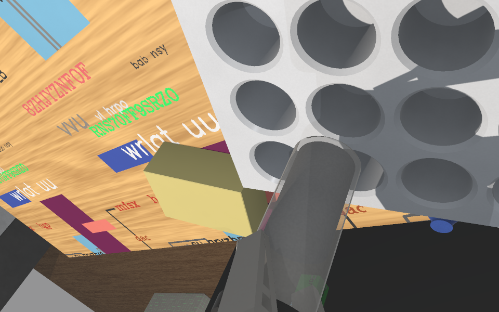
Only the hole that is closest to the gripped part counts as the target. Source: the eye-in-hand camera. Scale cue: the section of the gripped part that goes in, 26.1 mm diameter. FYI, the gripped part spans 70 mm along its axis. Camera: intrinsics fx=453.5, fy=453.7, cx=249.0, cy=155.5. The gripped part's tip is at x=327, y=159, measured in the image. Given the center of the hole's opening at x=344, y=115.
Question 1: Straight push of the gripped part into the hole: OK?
Yes. It's lined up and straight, so push it straight in.
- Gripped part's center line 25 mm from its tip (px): x=307, y=211
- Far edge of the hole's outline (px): x=335, y=137
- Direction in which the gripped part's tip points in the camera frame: [0.37, -0.71, 0.60]
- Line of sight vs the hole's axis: 44.0 degrees
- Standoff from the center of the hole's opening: 25.2 mm
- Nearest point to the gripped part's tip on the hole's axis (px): x=327, y=159
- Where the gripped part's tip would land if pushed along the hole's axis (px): x=343, y=115
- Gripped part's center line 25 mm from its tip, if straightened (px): x=307, y=211
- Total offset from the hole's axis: 0.1 mm
